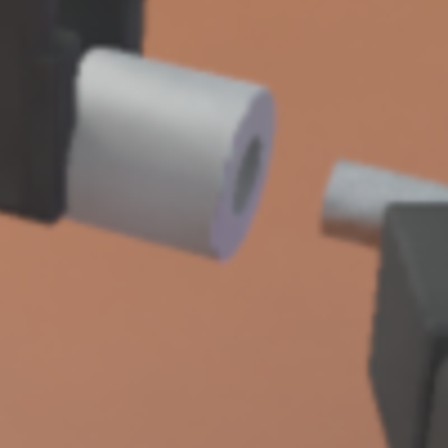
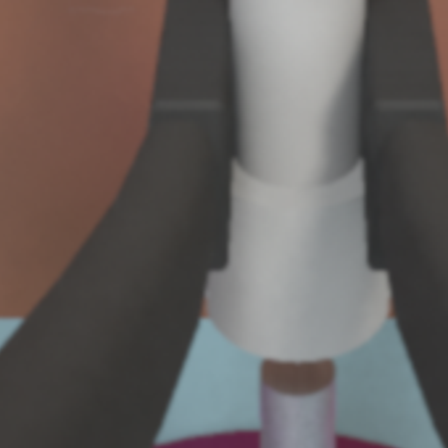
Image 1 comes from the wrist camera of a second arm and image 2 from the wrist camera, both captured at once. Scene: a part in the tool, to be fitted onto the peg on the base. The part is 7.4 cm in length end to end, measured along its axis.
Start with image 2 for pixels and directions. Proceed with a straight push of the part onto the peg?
Yes. It's lined up and straight, so slide it straight on.

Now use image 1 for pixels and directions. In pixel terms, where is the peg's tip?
(331, 197)

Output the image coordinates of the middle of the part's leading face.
(247, 175)

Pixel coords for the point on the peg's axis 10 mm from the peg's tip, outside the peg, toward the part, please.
(232, 171)

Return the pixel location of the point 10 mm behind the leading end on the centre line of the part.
(150, 151)

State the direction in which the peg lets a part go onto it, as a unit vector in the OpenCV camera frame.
[0.91, 0.25, -0.32]

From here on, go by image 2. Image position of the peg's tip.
(297, 369)

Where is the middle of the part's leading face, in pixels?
(297, 301)

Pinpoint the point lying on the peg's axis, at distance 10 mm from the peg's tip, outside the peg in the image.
(297, 289)

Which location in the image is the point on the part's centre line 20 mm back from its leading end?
(297, 126)

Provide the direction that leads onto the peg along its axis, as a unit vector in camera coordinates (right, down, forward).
[0.00, 0.87, 0.49]

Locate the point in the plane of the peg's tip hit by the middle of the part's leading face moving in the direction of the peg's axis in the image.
(297, 369)

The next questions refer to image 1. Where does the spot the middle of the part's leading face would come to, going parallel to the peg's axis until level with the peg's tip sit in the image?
(331, 197)
